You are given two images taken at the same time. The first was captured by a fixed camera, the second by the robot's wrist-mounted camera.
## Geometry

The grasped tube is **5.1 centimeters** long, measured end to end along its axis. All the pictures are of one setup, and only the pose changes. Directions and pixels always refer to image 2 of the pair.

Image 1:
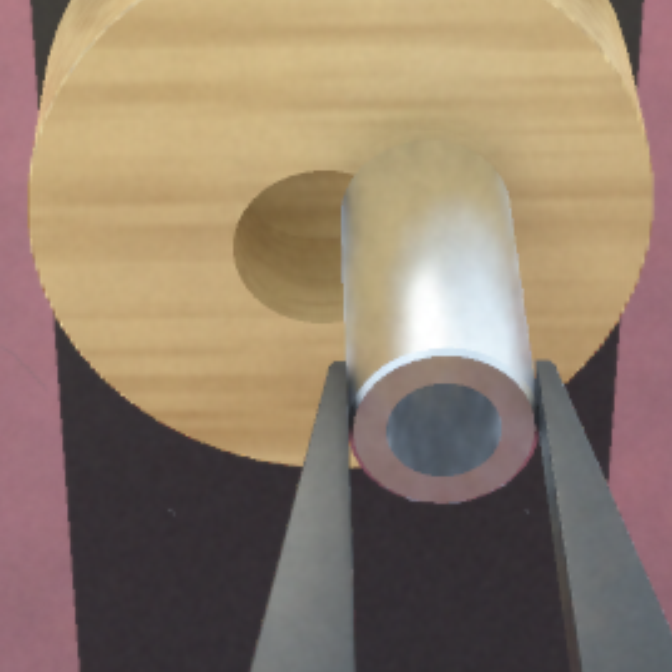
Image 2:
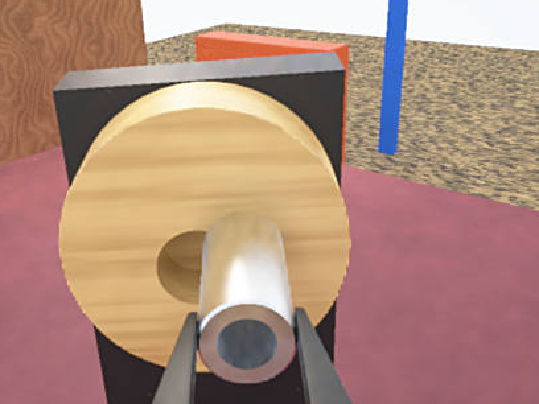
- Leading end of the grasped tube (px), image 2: (242, 248)

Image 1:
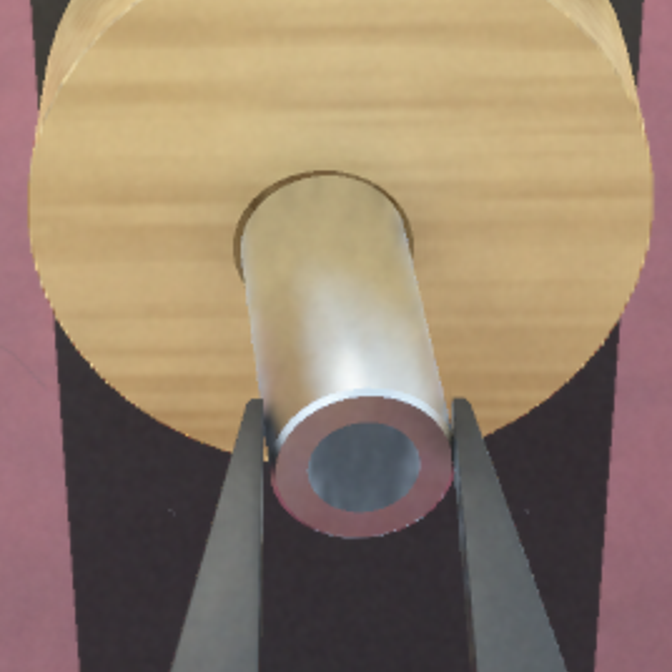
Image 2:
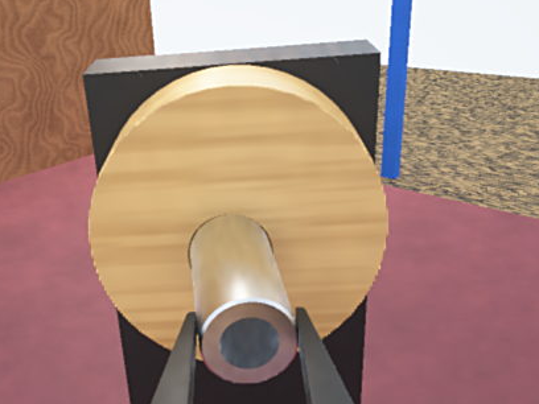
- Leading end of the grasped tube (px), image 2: (229, 251)
